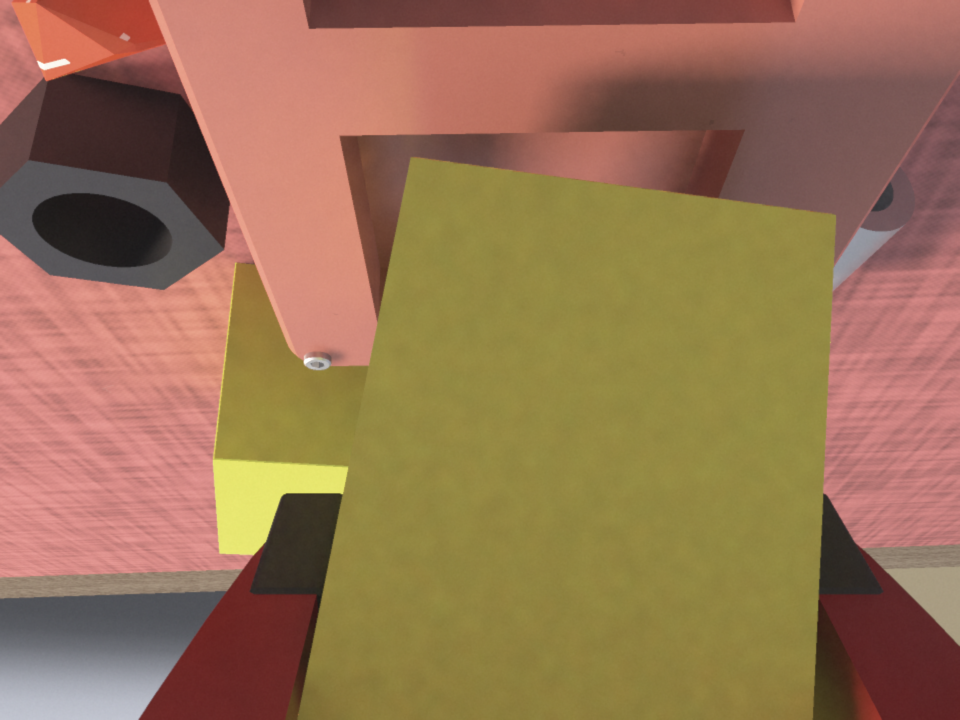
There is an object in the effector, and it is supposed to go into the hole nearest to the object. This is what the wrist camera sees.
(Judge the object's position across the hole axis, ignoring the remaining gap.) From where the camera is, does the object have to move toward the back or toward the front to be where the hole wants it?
back
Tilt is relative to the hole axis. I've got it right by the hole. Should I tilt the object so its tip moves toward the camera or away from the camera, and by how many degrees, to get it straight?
Tip away from the camera, 7.7°
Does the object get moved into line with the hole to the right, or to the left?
left
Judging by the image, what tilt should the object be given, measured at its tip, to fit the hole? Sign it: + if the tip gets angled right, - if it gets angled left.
-11.1°
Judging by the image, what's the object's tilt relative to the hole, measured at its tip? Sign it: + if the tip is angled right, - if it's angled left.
11.1°
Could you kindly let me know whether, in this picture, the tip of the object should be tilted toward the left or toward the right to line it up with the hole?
The tip should be tilted toward the left.
